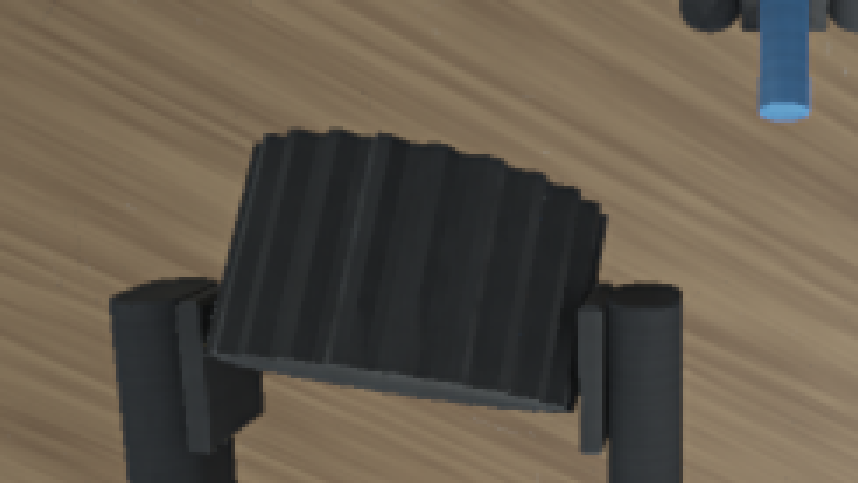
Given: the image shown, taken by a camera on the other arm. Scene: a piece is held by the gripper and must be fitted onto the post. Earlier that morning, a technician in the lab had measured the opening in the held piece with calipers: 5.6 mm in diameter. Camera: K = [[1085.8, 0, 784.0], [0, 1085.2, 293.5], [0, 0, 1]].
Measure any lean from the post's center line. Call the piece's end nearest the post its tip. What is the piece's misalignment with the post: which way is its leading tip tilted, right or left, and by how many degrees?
Right, 7 degrees
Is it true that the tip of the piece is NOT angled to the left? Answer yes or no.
yes
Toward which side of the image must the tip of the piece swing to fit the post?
Left
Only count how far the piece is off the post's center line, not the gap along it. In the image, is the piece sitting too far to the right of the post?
No
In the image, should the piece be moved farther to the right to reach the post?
Yes
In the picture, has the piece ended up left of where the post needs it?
Yes
